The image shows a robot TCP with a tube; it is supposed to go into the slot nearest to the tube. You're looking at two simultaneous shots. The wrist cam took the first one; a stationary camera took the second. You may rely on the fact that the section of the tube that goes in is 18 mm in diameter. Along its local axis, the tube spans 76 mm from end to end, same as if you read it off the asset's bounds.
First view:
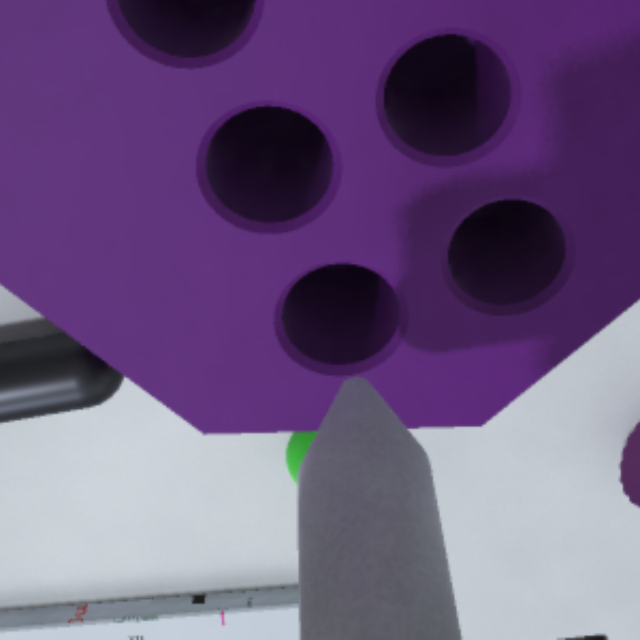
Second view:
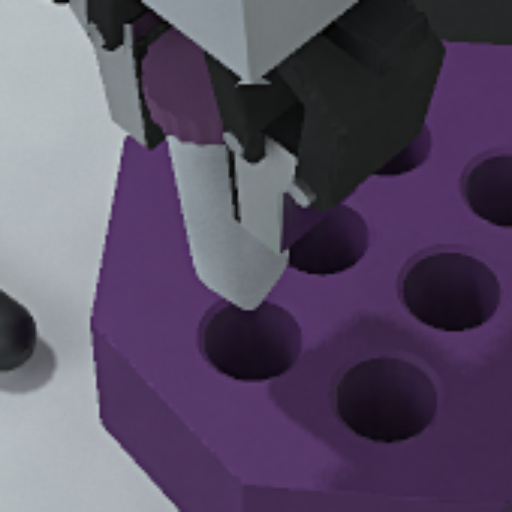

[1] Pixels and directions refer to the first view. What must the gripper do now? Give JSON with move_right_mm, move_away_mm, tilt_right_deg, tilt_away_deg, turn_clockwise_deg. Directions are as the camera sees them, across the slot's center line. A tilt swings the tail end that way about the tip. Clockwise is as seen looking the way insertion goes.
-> {"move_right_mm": -1.6, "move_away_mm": -2.2, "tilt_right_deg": -1, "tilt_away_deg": -7, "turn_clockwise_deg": 0}
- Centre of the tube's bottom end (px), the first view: (355, 388)
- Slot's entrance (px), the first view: (341, 319)
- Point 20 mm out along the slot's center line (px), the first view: (345, 397)
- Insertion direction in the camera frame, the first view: [-0.07, -0.36, 0.93]
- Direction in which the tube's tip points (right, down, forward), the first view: [-0.10, -0.47, 0.88]
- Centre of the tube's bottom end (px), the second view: (249, 300)
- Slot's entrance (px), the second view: (252, 336)
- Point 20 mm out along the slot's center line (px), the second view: (251, 274)
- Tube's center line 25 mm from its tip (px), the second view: (236, 229)
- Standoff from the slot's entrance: 15.3 mm
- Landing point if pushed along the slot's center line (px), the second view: (250, 347)
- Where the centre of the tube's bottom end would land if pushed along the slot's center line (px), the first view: (351, 330)
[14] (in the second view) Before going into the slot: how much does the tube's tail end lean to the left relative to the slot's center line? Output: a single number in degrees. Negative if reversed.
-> 5
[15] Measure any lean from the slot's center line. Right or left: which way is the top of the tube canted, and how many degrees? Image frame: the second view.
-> Left, 5 degrees
